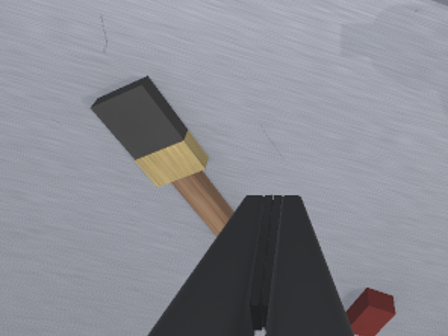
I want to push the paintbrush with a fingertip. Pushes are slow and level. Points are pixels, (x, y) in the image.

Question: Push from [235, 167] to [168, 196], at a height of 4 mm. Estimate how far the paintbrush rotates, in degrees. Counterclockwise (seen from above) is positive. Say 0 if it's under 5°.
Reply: -27
